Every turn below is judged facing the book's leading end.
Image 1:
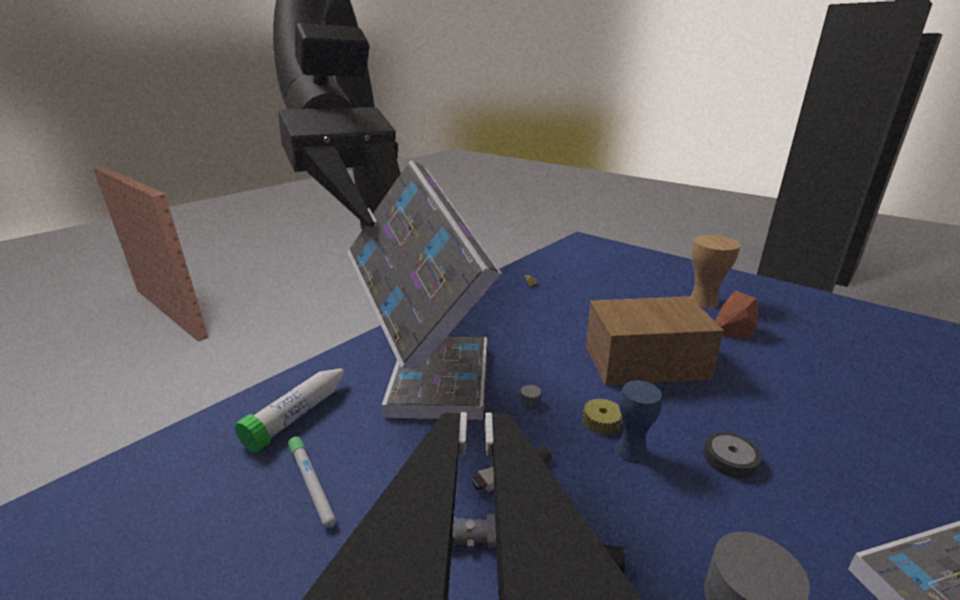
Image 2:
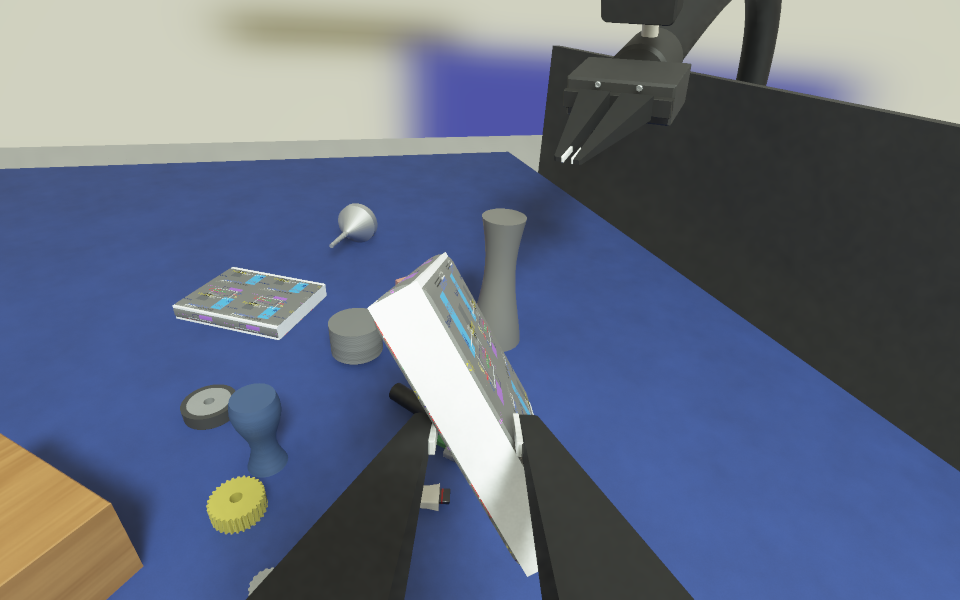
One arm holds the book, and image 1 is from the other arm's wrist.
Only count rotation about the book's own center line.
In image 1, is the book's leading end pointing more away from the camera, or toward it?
toward
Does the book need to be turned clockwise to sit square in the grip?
no
